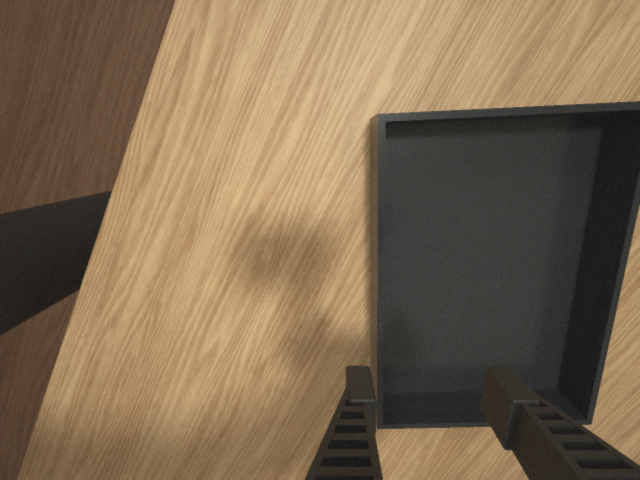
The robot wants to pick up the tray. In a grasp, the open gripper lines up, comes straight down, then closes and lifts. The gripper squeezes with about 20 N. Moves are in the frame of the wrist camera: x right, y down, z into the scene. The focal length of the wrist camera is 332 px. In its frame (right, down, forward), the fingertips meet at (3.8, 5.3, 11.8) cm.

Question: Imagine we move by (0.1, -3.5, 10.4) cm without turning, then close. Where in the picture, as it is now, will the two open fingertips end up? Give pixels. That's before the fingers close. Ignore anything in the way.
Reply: (347, 266) and (408, 266)

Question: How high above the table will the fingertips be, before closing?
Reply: 0.9 cm

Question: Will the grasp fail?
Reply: No
